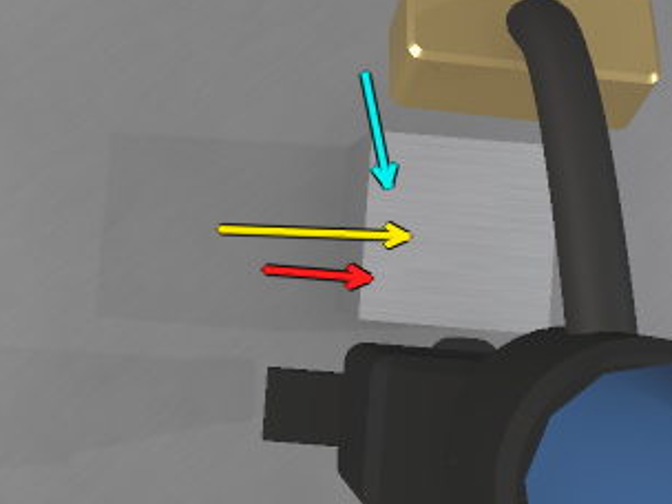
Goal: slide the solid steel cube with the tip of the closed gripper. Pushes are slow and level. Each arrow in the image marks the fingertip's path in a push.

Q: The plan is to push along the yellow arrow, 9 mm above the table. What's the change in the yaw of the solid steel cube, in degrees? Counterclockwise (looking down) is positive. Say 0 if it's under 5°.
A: 0
